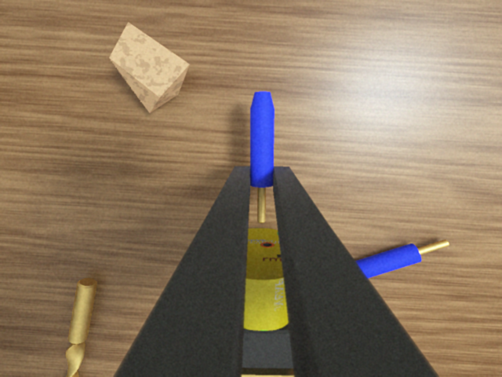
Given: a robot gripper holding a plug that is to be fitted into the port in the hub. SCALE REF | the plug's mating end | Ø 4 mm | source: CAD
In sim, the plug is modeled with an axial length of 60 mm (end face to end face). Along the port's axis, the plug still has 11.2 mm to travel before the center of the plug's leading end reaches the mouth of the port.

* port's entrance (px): (267, 244)
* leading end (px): (261, 222)
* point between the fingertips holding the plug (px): (261, 177)
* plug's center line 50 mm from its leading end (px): (262, 114)
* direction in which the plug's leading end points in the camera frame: [0.00, 0.98, 0.20]
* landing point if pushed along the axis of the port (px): (261, 244)
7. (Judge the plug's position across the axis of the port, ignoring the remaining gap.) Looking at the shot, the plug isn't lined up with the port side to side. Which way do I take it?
Right
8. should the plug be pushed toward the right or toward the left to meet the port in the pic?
toward the right
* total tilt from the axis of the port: 0°
